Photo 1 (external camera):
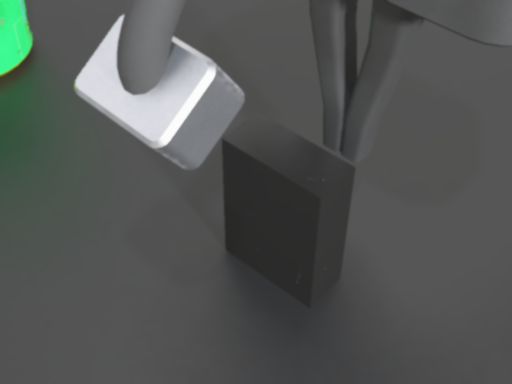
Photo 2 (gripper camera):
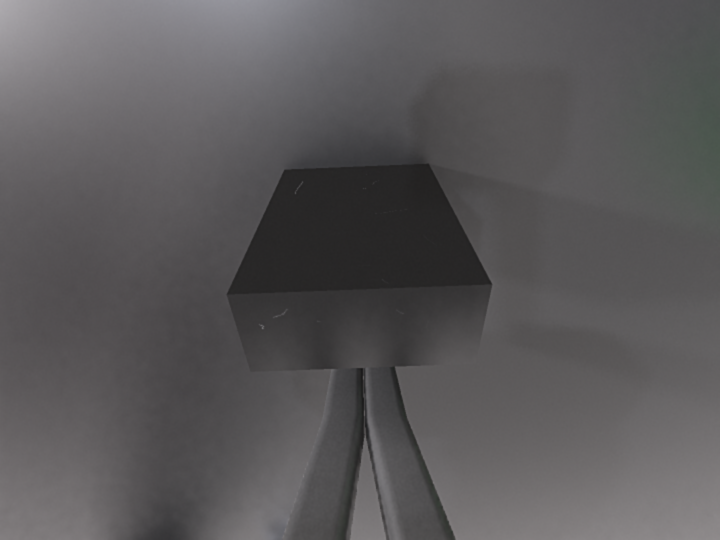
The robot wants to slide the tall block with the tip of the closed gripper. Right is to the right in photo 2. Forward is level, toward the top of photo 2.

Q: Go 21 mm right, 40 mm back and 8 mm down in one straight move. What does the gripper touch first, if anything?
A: Nothing
